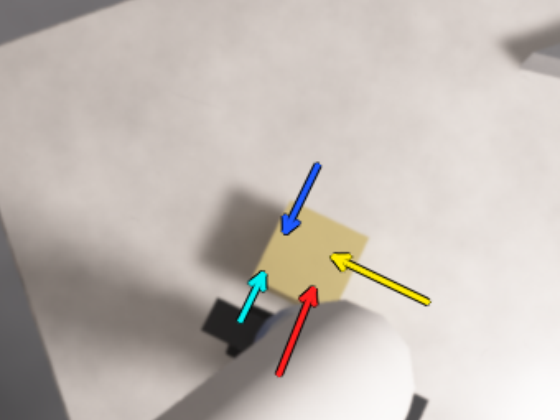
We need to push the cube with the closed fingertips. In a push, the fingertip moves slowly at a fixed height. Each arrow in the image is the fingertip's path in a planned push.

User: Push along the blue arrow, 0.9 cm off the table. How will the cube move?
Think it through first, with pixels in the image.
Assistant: The push goes from [317, 165] to [285, 231].
In the image, it goes mostly down.
The center of mass is at [308, 261].
The push's line passes left of the center of mass.
Pushing down, left of the center of mass, turns it counterclockwise.
Answer: It slides, and turns counterclockwise by about 15° (seen from above).
